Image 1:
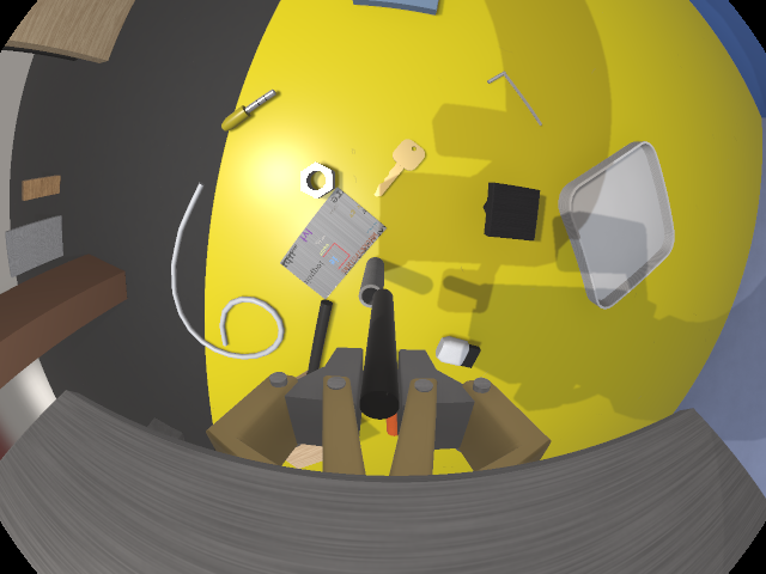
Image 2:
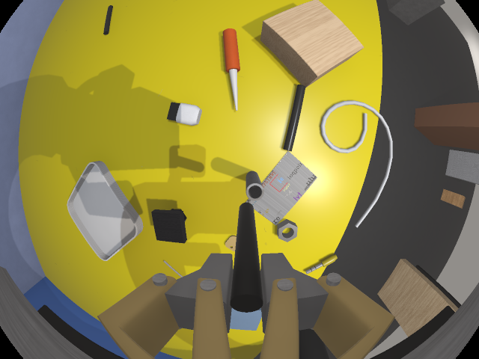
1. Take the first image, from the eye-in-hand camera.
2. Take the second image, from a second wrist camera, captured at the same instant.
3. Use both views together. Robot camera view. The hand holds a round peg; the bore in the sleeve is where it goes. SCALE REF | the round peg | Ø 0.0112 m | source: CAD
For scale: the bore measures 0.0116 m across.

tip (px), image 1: (383, 298)
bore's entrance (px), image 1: (371, 296)
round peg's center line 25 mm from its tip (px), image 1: (382, 316)
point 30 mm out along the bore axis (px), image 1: (368, 317)
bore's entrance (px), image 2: (255, 192)
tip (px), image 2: (246, 209)
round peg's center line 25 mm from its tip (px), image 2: (246, 224)
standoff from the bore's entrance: 2.05 cm
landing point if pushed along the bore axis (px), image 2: (246, 200)
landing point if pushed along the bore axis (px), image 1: (383, 285)
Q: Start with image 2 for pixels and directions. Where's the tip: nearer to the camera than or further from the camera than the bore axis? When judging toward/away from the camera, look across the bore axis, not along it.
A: further
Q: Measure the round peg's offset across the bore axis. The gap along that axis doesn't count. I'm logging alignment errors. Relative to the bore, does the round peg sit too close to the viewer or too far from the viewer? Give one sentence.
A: It sits too far from the viewer.
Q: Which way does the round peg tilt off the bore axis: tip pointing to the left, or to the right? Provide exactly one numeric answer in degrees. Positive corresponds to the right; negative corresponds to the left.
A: 0
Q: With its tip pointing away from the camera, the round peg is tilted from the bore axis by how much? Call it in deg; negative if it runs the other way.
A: -2
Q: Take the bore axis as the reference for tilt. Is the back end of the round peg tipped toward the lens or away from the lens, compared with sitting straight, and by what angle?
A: Away from the lens, 2°
